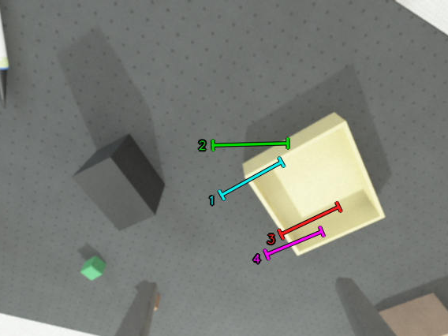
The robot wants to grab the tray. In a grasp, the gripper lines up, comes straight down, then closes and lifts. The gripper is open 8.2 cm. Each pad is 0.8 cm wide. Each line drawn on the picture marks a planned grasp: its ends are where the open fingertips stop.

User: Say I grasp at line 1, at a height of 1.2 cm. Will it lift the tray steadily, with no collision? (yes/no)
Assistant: yes
